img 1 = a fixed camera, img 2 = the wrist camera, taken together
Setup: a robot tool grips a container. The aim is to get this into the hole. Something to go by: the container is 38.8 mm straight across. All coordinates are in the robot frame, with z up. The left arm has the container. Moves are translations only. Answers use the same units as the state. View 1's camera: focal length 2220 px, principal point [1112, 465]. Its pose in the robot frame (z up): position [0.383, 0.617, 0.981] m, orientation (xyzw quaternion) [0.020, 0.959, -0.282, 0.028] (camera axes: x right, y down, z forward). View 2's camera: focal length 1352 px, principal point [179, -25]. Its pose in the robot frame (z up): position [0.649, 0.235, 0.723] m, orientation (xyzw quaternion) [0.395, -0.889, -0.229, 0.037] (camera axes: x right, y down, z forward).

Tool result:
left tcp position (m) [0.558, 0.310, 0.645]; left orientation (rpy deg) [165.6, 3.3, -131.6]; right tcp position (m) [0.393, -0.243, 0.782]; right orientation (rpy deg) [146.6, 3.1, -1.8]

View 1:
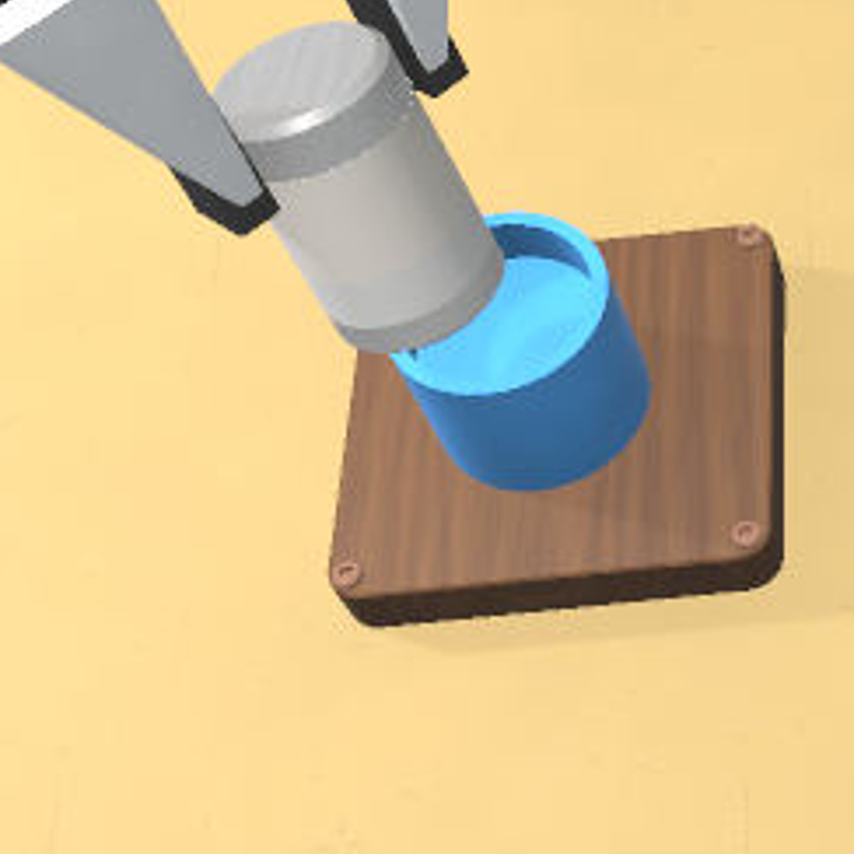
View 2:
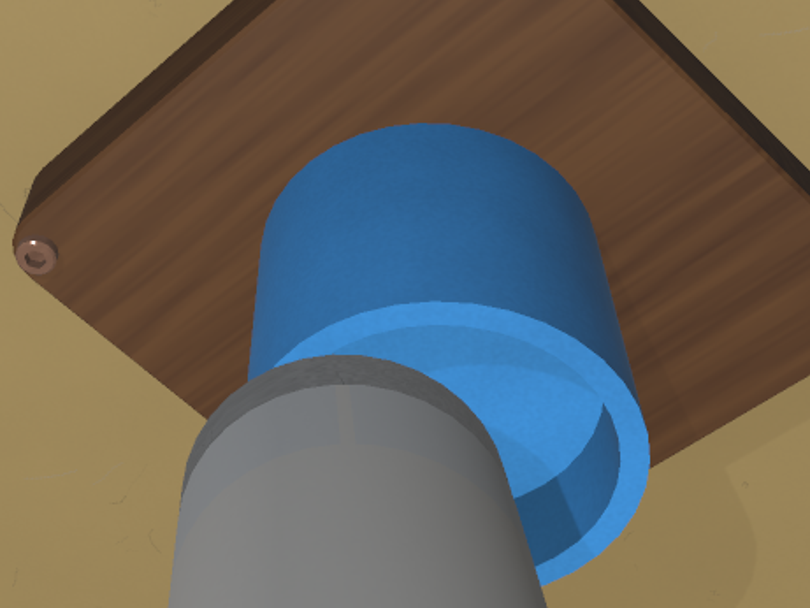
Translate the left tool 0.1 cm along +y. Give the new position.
[0.558, 0.311, 0.645]
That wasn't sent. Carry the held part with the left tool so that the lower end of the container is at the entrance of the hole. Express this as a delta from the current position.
[-0.011, -0.006, -0.011]
